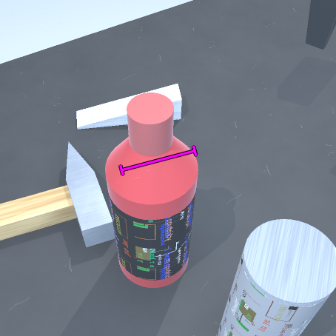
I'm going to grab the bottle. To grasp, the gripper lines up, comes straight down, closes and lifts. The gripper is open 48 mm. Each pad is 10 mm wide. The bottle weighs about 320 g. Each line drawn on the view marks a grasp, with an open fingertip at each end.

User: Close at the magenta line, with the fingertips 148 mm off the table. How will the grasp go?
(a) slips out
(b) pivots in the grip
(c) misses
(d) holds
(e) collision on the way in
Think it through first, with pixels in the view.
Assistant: Open fingertips: [121, 170] and [194, 150]
Way in: clear.
The fingers overlap it by 28 mm from their tips.
They meet a corner or a slope.
That's too steep for friction to hold.
Answer: a
